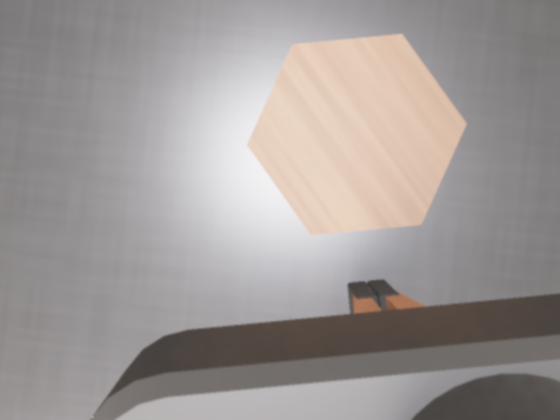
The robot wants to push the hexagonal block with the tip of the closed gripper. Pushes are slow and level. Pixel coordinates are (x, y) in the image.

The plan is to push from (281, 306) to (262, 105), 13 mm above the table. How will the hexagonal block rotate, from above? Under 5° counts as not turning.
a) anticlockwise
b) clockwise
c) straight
b
